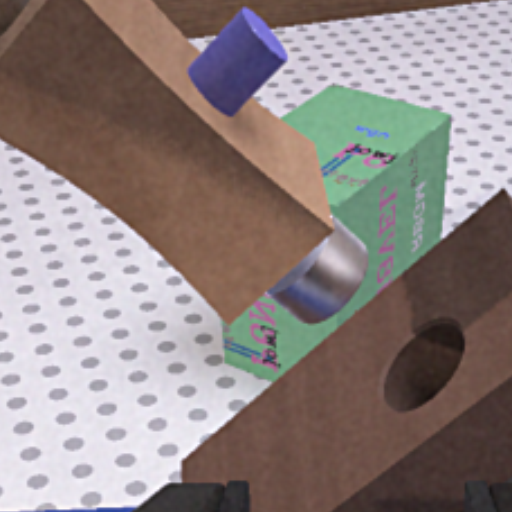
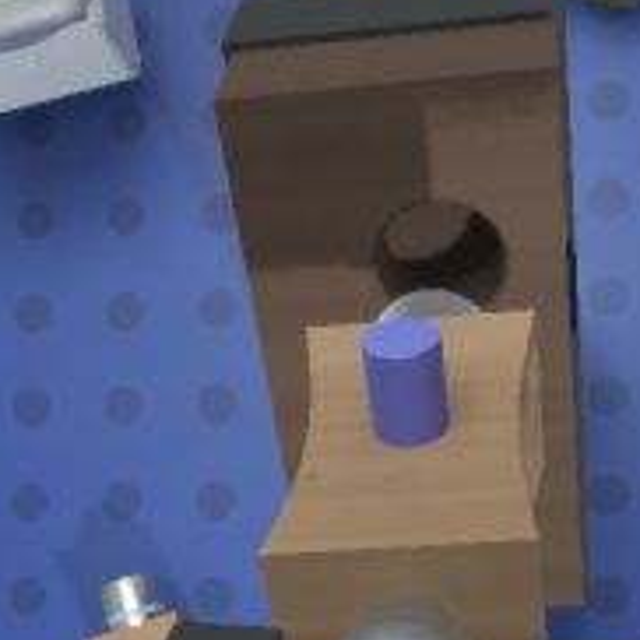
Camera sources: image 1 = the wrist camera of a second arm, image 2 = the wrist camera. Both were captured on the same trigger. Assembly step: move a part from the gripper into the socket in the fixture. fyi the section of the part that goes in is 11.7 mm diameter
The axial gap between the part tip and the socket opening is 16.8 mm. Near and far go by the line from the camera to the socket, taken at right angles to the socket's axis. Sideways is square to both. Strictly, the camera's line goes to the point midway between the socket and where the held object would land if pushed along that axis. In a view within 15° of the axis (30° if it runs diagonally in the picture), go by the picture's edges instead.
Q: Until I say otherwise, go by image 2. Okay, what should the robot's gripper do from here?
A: It's lined up and straight, so guide it straight in.
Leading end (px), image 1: x=333, y=284
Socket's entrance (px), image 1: x=420, y=364
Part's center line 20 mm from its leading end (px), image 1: x=205, y=172
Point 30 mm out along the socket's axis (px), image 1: x=249, y=215
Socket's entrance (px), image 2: x=440, y=265
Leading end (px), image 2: x=433, y=343
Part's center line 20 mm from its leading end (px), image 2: x=423, y=459
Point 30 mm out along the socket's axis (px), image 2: x=426, y=421
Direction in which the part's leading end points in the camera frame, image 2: [0.07, -0.64, 0.76]
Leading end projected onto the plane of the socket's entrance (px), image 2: x=440, y=262
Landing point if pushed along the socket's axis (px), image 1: x=422, y=363
